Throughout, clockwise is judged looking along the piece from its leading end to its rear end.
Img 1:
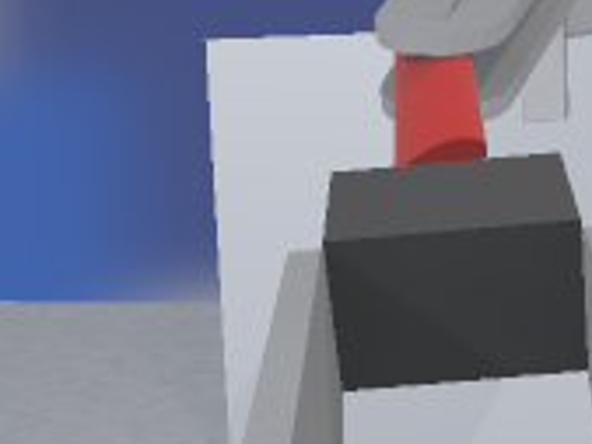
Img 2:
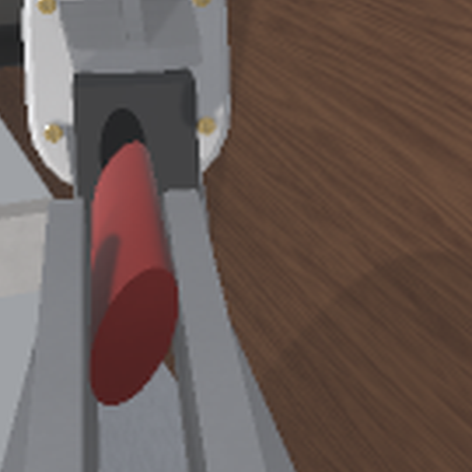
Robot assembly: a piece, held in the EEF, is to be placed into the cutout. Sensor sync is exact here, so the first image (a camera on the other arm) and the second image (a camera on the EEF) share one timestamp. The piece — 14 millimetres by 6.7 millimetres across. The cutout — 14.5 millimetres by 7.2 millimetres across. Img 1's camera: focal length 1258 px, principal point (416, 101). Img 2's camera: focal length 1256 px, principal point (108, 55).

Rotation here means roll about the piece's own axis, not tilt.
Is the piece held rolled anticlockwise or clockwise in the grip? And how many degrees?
28° anticlockwise
